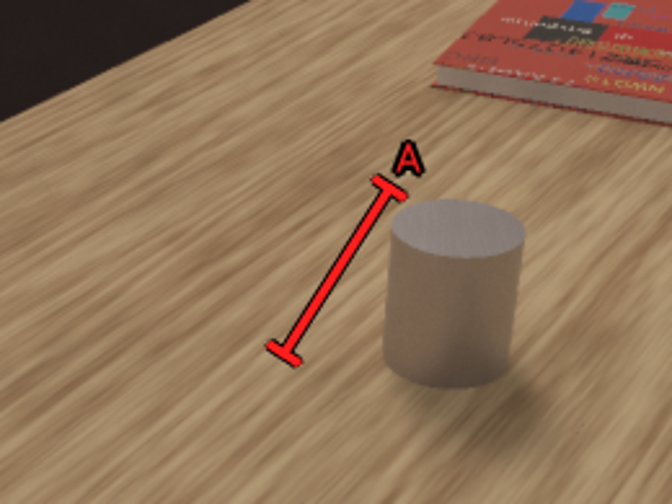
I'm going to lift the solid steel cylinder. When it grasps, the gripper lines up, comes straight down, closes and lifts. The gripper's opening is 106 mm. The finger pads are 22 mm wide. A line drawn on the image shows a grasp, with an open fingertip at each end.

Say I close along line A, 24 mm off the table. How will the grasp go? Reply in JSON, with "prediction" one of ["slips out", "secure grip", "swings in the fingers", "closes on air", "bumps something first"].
{"prediction": "closes on air"}
